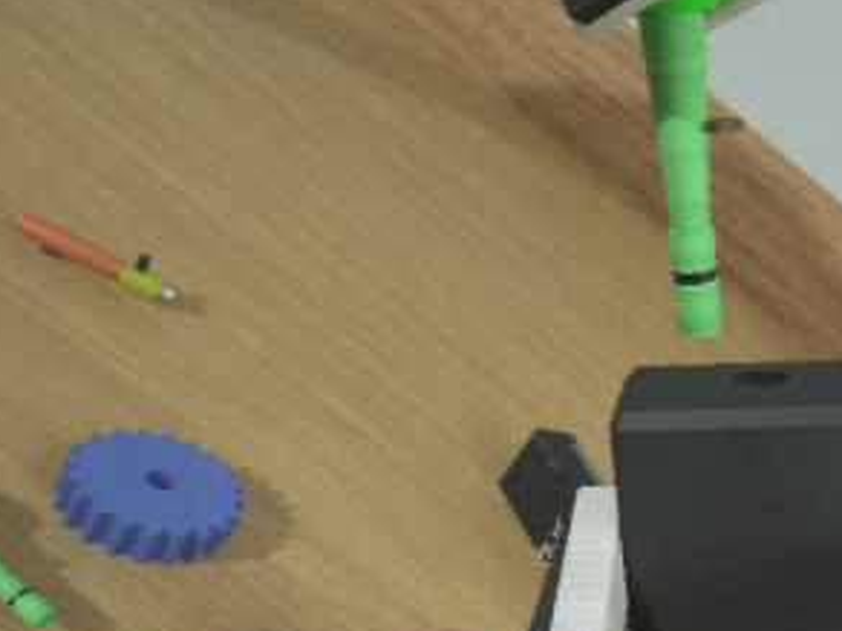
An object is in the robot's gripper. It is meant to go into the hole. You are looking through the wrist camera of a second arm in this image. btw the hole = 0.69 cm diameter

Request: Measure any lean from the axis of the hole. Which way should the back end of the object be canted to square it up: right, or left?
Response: It should be canted right.
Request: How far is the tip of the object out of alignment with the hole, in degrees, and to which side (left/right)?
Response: 2 degrees, right
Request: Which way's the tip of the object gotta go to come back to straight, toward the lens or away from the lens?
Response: Toward
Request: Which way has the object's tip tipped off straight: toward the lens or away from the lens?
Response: Away from the lens, by 3°.
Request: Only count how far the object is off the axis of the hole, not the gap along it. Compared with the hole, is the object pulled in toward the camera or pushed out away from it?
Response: Pushed out
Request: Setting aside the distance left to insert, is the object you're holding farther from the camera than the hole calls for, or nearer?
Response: Farther
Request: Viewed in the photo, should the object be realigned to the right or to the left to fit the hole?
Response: Right
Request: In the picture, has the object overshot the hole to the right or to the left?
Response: It has overshot to the left.
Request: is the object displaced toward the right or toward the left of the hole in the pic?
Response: toward the left
